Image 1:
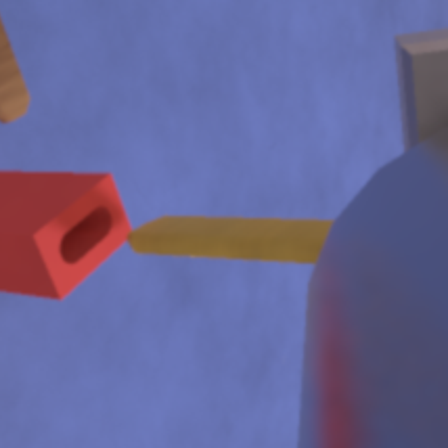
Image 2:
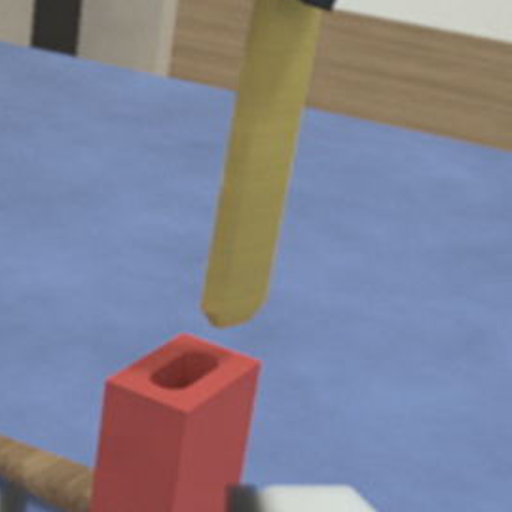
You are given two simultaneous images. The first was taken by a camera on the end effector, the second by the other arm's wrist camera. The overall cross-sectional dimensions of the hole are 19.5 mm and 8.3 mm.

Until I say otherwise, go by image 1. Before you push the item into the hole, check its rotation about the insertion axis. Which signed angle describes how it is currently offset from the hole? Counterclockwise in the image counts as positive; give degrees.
-13°
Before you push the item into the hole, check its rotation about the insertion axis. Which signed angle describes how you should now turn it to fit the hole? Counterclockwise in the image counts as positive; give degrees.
+13°
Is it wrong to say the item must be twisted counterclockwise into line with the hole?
No
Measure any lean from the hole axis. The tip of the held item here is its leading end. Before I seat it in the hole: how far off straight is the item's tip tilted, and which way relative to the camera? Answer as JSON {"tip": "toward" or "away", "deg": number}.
{"tip": "toward", "deg": 2}
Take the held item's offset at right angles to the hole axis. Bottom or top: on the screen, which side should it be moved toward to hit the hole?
bottom
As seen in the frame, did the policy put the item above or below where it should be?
Above
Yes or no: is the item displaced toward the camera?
No
